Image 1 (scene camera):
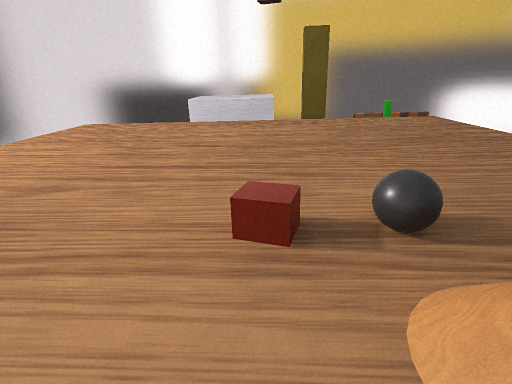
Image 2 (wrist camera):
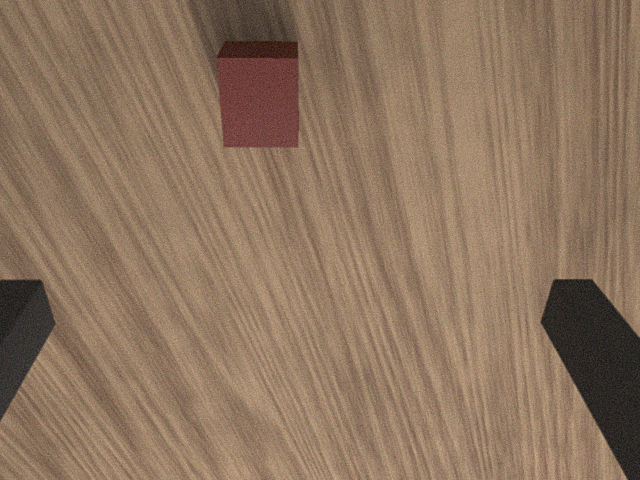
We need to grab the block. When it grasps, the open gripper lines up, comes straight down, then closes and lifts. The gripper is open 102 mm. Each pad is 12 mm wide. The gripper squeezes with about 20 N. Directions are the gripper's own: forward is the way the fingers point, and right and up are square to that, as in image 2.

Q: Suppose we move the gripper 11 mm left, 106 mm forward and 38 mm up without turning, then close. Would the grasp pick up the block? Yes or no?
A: No
